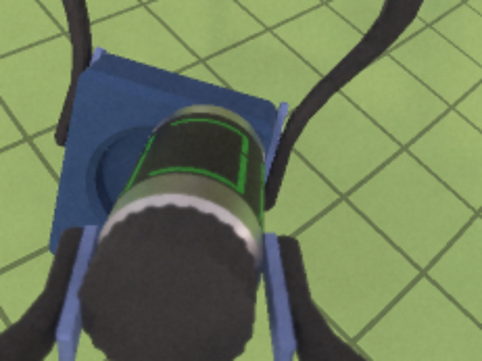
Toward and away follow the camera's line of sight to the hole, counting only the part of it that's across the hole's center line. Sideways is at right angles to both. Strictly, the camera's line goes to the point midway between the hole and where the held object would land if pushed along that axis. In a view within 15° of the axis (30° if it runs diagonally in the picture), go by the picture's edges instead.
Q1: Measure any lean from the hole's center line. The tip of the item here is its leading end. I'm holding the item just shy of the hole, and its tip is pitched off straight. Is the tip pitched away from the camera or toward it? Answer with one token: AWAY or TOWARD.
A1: AWAY

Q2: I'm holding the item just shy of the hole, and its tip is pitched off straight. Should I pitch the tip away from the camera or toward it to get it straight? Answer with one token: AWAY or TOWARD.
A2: TOWARD

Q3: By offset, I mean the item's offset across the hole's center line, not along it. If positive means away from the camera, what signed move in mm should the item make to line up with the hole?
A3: +16 mm

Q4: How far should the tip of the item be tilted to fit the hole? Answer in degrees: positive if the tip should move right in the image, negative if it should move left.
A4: +3°

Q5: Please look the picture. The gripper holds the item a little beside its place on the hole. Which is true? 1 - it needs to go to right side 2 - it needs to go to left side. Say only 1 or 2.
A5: 2

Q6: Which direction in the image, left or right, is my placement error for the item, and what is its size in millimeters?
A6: Right, 7 mm

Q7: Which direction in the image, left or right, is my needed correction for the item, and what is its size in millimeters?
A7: Left, 7 mm
